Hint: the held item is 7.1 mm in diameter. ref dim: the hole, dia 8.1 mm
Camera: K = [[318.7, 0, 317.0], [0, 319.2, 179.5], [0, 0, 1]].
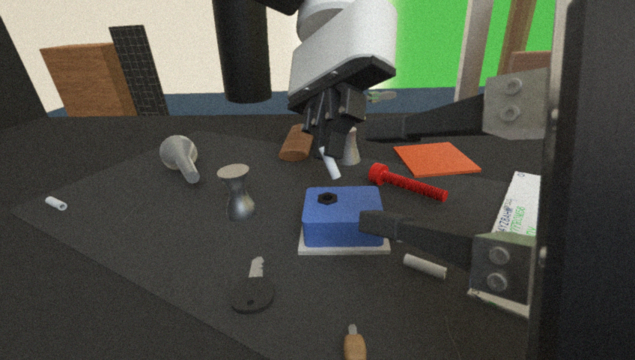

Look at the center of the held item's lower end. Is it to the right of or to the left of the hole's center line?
right
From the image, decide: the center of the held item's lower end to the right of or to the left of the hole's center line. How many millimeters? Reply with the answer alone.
right, 7.4 mm
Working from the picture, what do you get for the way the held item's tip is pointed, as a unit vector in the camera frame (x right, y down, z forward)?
[0.41, 0.89, 0.19]
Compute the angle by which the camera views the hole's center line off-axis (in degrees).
58°
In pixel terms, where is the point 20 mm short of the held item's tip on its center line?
(325, 152)
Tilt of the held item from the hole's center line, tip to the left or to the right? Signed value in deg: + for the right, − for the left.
+21
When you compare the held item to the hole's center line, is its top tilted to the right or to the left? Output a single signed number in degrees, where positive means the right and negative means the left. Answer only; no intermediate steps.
-21
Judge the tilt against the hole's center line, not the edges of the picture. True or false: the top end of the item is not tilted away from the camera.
False
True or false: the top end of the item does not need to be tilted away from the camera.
True
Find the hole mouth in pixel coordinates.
(327, 197)
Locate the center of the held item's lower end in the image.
(336, 177)
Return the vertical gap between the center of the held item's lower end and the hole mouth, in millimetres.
9.6 mm
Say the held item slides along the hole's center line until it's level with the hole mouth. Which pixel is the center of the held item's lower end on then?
(336, 188)
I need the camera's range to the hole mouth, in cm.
23.1 cm
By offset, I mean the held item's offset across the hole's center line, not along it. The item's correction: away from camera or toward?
Toward the camera.
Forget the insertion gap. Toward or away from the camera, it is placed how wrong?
Too far away from the camera
